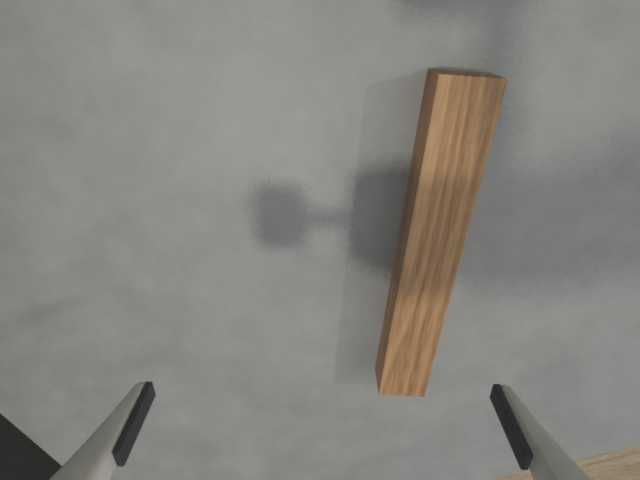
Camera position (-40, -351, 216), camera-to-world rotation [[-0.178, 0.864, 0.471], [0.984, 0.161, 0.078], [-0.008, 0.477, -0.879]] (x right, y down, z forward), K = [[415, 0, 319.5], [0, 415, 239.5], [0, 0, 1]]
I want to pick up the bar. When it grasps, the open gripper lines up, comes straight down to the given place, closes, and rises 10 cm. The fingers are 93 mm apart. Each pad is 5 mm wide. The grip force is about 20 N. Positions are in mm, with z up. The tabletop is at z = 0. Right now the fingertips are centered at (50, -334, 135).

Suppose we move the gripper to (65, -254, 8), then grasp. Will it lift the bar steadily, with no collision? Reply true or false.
true

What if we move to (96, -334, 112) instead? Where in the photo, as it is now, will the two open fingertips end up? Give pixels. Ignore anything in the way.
(177, 423) and (423, 425)

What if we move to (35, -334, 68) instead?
(213, 230) and (445, 231)
